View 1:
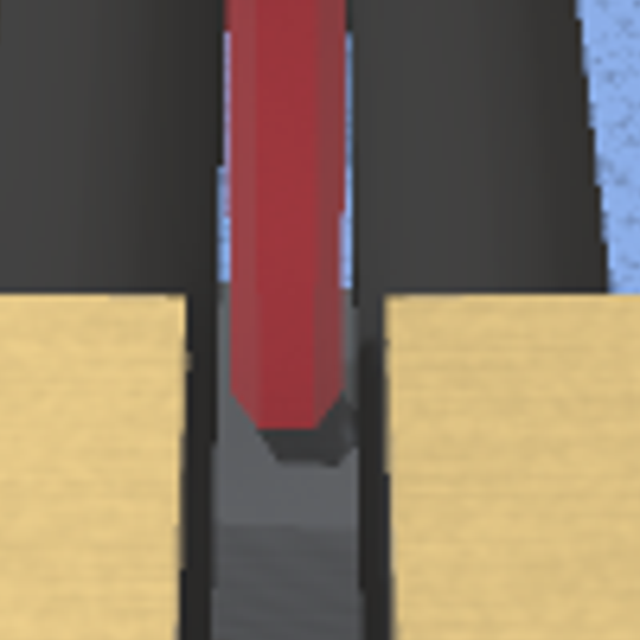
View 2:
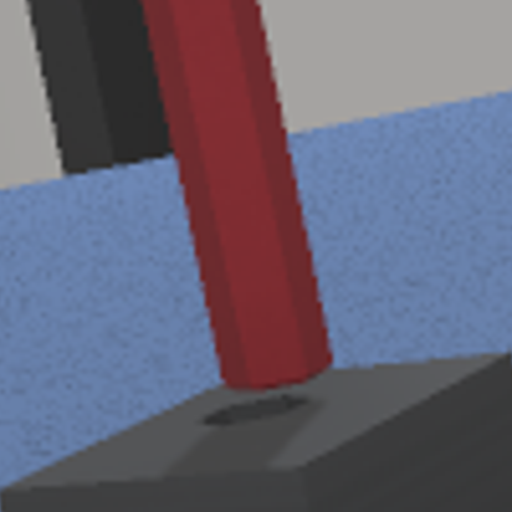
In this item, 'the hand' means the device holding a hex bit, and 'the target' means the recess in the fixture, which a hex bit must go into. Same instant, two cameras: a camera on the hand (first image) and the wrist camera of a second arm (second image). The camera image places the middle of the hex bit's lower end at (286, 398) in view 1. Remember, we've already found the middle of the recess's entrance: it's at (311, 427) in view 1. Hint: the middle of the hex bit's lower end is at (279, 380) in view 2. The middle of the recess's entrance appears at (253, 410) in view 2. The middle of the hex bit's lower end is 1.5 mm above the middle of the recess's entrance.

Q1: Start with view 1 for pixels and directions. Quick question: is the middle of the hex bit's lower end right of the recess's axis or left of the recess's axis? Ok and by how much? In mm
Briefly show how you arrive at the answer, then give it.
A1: Tip at (286, 398), recess at (311, 427)
Gap along the axis ≈ 1.5 mm
Pushed straight in, it lands at (286, 412)
Its miss has a component of 25.1 px left
Scale that way ≈ 14.08 px/mm
Offset = 25.1 / 14.08 = 1.8 mm
Answer: left, 1.8 mm
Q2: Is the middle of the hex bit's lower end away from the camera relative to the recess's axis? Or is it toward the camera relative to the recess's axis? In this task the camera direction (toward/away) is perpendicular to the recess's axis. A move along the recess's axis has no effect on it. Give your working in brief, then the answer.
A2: View 1: tip at (286, 398), recess at (311, 427)
View 2: tip at (279, 380), recess at (253, 410)
Let g be the gap along the axis, d the offset away from view 1's camera, and s the offset to the right in view 1
s ≈ -1.8 mm
In view 1 it looks 2.1 mm out along the axis: 0.67 g + 0.75 d = 2.1
In view 2 it looks 1.6 mm out along the axis: 0.98 g - 0.09 d - 0.15 s = 1.6
Solving: g = 1.5 mm, d = 1.5 mm
Answer: away
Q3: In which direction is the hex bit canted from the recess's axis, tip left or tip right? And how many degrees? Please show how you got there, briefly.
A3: Tip at (286, 398)
30 mm back along its center line: (286, 84)
If it were straight, that would be at (286, 84)
The difference has a component of 0.0 px right
At about 15.55 px/mm, that's 0.0 / 15.55 = 0.0 mm
Its upper end leans asin(0.0 / 30) = 0° that way
Answer: 0°
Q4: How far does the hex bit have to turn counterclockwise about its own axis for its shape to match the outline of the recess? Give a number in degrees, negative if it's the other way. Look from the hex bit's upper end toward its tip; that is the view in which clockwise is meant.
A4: -3
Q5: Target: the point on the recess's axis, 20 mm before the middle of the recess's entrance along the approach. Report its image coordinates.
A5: (313, 228)
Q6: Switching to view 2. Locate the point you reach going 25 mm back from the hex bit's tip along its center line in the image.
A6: (204, 19)
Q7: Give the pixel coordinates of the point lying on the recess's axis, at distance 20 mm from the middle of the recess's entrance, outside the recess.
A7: (192, 121)
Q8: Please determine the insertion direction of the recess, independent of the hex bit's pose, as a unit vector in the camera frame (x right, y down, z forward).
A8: [0.20, 0.98, 0.08]
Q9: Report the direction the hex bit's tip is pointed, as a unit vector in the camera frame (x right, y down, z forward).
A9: [0.20, 0.98, 0.08]
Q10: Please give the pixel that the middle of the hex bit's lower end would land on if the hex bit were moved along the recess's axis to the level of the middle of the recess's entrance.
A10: (284, 401)
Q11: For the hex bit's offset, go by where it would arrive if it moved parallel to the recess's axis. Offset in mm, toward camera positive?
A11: -0.8 mm
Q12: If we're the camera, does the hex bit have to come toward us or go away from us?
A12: toward us
